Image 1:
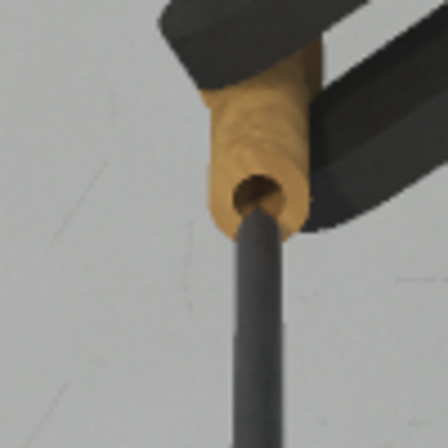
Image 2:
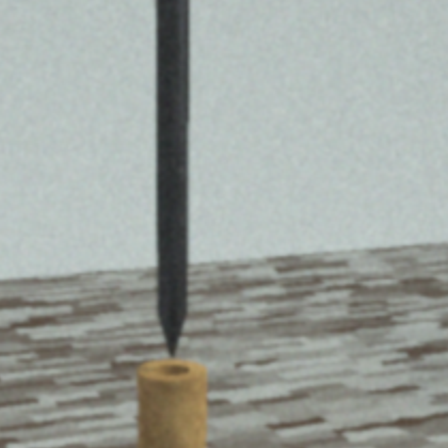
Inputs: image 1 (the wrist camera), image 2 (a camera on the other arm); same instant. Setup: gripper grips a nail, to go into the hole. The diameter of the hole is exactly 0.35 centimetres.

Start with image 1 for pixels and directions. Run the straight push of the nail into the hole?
Yes. It's lined up and straight, so push it straight in.
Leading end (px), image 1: [259, 207]
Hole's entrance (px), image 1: [259, 200]
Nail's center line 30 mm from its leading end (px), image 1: [258, 427]
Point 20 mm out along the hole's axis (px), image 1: [258, 336]
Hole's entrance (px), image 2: [172, 369]
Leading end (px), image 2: [172, 356]
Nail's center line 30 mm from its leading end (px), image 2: [172, 9]
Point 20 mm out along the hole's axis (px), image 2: [172, 150]
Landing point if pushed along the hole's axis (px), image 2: [172, 369]
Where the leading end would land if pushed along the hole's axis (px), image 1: [259, 200]
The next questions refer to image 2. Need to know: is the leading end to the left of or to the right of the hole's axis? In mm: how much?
0.0 mm
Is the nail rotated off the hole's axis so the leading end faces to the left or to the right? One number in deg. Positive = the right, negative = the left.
0
